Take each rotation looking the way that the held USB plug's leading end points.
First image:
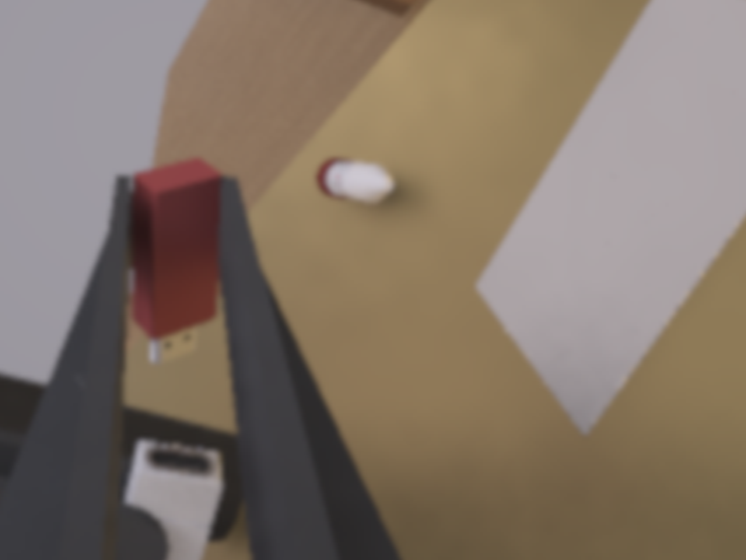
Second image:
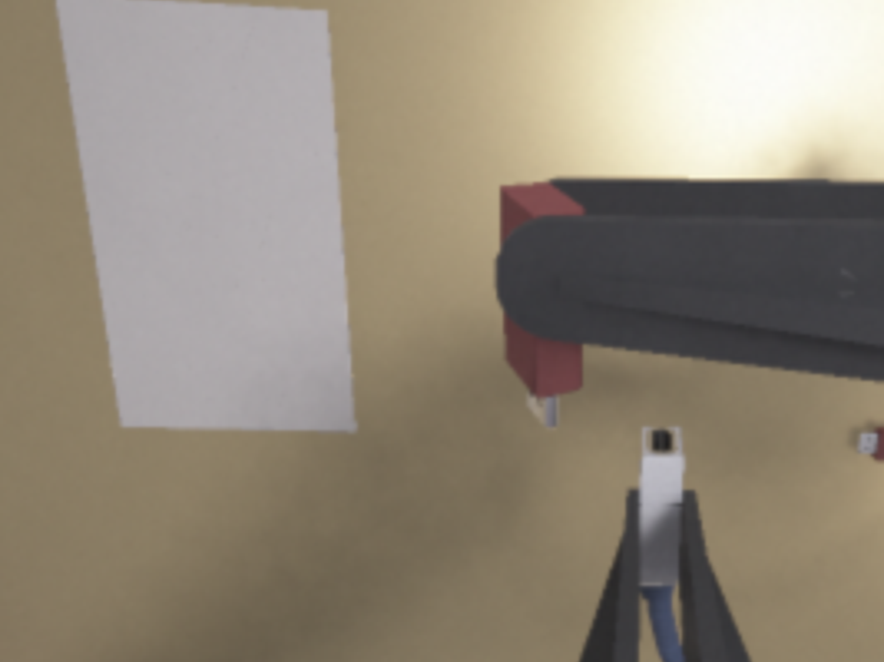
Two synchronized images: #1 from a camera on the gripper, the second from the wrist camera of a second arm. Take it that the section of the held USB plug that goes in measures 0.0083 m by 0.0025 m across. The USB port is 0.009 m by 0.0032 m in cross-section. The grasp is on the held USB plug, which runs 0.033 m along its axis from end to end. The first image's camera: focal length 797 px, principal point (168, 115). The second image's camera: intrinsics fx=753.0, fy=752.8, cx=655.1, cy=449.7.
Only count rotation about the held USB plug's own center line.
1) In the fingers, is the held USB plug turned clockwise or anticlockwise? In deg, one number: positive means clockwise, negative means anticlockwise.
-30.4
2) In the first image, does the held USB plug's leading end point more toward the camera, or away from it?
Away
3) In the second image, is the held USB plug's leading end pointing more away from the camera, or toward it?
Away
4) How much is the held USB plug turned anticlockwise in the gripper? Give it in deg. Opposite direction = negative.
30.4
